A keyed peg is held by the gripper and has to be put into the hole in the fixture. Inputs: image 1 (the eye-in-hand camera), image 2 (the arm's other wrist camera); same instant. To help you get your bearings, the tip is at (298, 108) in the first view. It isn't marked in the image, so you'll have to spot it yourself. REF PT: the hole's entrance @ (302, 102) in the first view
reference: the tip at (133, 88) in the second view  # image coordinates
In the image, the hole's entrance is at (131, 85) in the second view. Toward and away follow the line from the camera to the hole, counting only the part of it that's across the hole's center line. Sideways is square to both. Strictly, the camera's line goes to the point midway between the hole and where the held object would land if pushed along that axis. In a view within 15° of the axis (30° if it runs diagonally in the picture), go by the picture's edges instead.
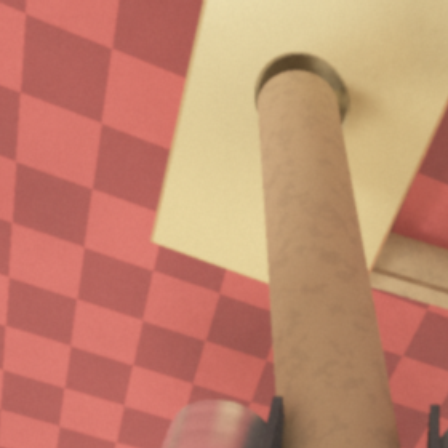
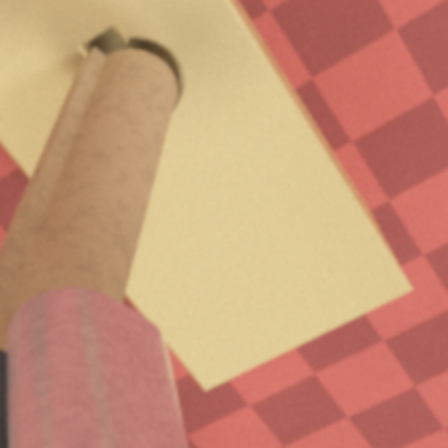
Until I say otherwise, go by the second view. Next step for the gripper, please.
Swing the keyed peg's back end 15.5 degrees to the right, pivoting on its tip. Twist it 20.4 degrees clockwise, as seen from its back end. Then guide it straight in.
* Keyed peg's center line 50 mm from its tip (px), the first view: (327, 343)
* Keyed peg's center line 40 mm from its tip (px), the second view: (75, 262)
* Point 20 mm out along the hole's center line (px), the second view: (147, 154)
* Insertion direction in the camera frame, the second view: [0.01, -0.53, 0.85]
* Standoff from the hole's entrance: 2 mm
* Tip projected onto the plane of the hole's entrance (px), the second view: (131, 82)
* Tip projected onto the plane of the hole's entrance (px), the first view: (299, 103)
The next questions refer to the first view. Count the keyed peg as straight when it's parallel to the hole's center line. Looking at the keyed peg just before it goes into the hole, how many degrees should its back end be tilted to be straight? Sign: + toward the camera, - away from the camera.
+4.9°
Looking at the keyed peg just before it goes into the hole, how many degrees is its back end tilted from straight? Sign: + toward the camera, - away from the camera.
-4.9°
